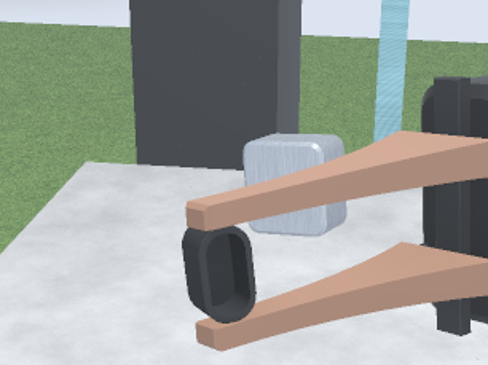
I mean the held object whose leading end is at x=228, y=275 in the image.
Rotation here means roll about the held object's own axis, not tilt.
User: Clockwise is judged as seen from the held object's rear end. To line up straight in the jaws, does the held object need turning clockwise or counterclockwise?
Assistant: Counterclockwise
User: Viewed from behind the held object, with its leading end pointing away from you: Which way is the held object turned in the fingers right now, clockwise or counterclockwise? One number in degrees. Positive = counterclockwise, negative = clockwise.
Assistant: -3
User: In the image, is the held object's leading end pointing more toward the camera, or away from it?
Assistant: Toward
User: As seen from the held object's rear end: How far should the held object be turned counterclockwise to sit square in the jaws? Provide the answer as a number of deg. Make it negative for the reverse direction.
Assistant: 3
